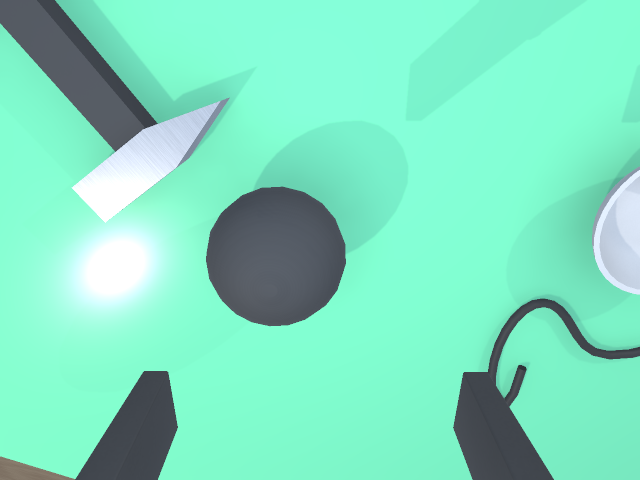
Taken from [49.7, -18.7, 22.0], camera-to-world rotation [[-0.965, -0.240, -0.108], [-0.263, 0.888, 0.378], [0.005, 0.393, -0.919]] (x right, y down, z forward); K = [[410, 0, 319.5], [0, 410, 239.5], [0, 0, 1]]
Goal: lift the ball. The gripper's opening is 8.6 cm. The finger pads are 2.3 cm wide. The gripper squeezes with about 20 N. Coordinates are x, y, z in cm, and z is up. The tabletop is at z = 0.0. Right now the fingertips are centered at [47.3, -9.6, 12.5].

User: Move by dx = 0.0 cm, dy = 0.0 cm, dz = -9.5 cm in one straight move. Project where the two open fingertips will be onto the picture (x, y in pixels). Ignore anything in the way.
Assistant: [233, 261] and [399, 261]

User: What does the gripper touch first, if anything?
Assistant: The ball

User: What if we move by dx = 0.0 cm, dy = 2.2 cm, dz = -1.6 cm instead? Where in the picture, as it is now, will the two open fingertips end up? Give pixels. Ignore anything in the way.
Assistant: [180, 411] and [419, 412]

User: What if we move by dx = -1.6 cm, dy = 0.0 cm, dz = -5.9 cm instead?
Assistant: [253, 306] and [449, 307]

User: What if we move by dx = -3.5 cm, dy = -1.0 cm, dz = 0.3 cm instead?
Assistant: [292, 405] and [583, 406]
